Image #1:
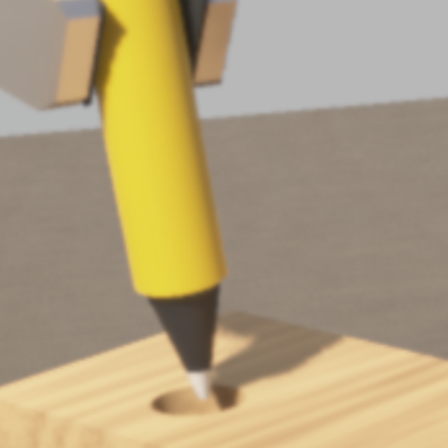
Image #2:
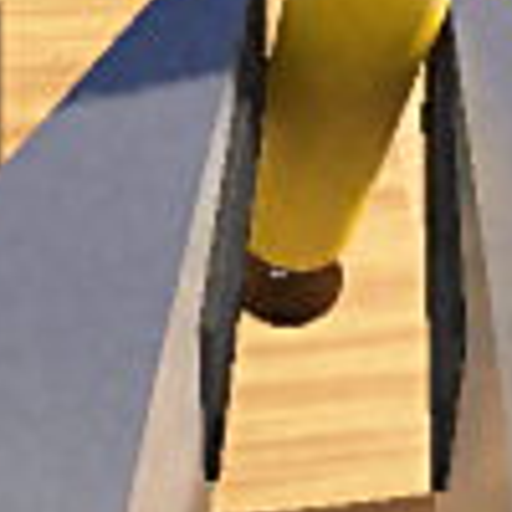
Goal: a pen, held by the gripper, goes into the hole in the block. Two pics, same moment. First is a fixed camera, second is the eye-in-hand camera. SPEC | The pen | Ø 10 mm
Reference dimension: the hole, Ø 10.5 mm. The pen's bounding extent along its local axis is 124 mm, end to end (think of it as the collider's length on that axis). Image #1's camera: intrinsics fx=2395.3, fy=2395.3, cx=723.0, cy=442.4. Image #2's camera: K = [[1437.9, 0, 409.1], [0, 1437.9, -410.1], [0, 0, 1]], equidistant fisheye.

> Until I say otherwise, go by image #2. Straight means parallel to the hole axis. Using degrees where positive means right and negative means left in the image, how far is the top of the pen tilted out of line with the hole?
5.4°
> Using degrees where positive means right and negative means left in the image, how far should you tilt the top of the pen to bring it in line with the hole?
-5.4°
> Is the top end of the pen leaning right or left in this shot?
Right.
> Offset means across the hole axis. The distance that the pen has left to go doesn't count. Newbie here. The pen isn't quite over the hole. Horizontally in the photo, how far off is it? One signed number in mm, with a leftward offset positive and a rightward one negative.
+0.6 mm
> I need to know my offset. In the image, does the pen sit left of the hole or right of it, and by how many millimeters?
Left of it, 0.6 mm
